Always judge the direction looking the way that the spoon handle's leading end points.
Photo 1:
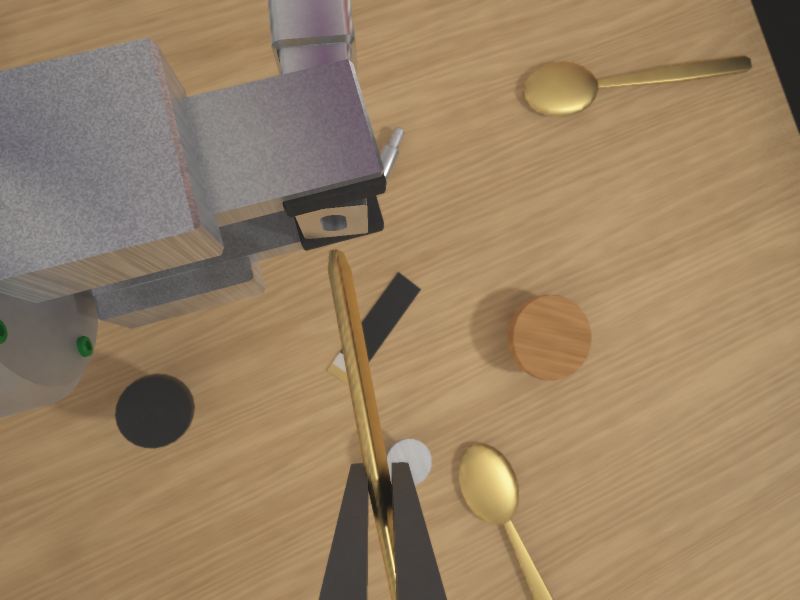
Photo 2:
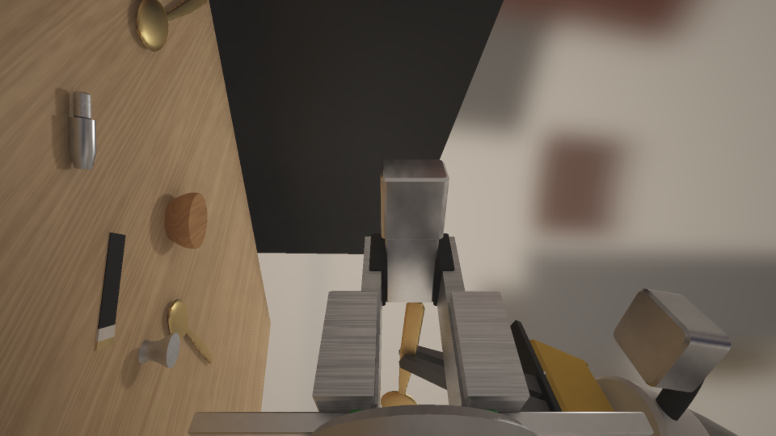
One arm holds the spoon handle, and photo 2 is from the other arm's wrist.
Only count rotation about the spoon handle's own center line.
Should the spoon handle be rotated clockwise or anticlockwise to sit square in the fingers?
Clockwise
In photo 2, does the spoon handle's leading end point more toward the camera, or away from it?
Toward
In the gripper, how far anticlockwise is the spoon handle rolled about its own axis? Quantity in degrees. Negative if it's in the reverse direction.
16
